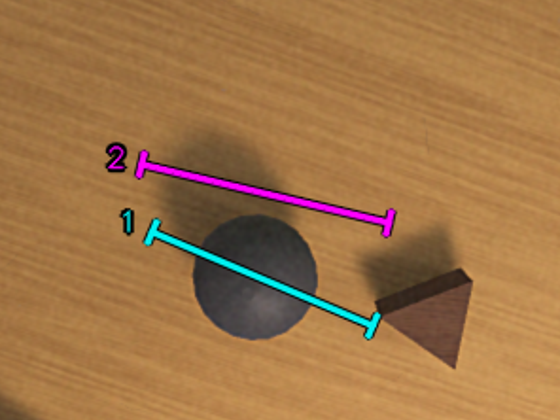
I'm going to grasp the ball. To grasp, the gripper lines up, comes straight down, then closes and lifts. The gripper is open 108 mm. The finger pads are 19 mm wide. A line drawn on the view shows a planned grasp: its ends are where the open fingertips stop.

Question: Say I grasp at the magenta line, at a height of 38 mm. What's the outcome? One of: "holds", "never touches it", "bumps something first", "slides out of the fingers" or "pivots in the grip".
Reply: never touches it
